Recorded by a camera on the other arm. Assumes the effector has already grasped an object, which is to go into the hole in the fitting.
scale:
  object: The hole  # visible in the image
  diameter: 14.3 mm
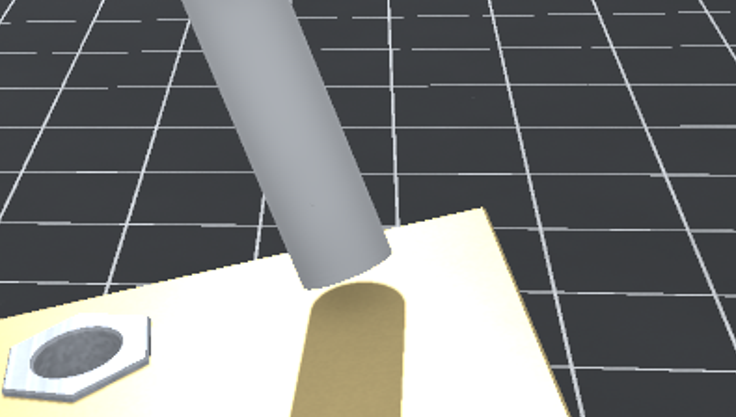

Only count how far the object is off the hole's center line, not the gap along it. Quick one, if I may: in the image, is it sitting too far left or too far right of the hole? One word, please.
right
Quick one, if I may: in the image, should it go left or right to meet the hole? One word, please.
left
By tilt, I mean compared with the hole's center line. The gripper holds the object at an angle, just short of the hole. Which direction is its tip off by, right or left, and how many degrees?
Right, 8 degrees
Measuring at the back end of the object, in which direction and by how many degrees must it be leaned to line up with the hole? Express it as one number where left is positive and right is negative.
-8°
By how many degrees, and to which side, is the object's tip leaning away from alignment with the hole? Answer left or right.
8 degrees, right
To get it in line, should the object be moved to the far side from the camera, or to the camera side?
To the far side from the camera, 4.1 mm.
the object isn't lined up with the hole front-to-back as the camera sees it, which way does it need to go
back, away from the camera
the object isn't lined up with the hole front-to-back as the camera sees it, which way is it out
forward, toward the camera
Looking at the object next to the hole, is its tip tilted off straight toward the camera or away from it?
Its tip is tilted off toward the camera.
